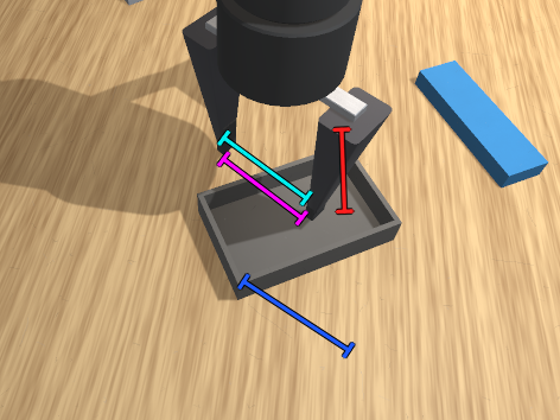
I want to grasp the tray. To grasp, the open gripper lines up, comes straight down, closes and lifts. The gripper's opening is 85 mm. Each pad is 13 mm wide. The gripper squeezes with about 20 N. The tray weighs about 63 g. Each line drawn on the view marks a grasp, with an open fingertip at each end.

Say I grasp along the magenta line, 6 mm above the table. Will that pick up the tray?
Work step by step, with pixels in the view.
Open fingertips: (223, 159) and (301, 218)
Way in: clear.
The fingers overlap it by 20 mm from their tips.
Width at the pads: 10 mm
Once gripped, the pads press on it head-on.
Weight: about 63 g
Center of mass: (295, 219), 40 mm horizontally from the middle of where it's gripped
The pads can hold that.
Answer: Yes
